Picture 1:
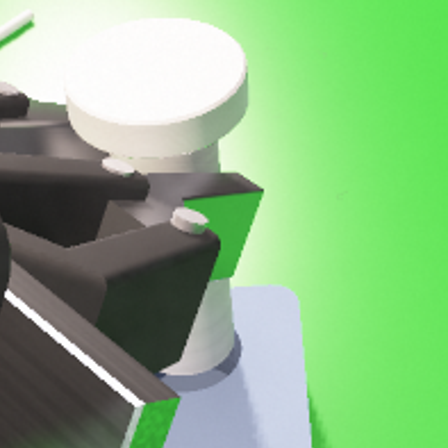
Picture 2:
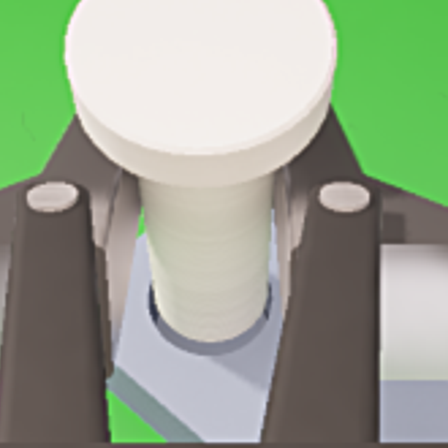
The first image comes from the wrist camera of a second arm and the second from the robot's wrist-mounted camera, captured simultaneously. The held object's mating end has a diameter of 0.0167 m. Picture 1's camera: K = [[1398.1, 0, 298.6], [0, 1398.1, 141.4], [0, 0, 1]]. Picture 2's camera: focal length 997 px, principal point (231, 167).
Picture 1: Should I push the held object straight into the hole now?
Yes. It's lined up and straight, so guide it straight in.
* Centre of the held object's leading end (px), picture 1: (186, 339)
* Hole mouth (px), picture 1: (187, 351)
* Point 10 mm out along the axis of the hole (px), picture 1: (183, 310)
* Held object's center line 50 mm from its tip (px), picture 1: (159, 108)
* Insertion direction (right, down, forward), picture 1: [0.03, 0.78, 0.62]
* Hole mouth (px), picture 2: (210, 297)
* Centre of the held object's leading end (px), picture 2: (211, 289)
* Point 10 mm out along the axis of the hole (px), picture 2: (208, 267)
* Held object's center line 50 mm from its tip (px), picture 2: (203, 85)
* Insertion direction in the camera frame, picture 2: [0.00, 0.54, 0.84]
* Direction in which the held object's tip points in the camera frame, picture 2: [0.00, 0.54, 0.84]
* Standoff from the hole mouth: 3.3 mm
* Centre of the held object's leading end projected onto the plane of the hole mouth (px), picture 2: (211, 298)
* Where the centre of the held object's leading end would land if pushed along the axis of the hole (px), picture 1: (187, 352)
